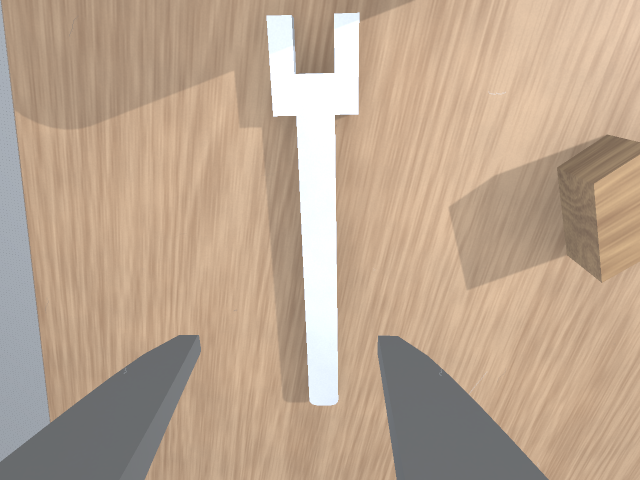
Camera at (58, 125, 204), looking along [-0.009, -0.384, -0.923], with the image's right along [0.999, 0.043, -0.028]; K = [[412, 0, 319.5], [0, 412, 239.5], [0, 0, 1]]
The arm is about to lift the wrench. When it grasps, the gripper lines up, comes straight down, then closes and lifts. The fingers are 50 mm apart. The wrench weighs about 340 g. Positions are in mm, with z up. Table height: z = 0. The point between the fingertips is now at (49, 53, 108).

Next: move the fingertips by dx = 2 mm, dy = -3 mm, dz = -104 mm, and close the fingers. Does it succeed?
Yes.
